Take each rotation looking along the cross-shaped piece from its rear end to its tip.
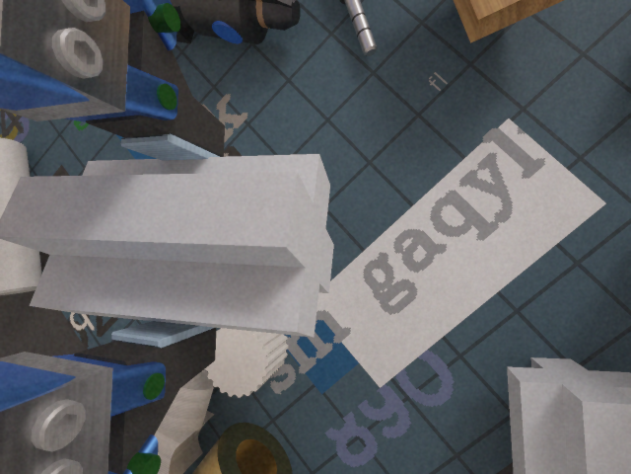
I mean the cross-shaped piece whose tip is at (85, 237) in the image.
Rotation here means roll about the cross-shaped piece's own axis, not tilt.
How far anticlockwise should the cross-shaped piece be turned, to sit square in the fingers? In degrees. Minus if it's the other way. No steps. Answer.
+19
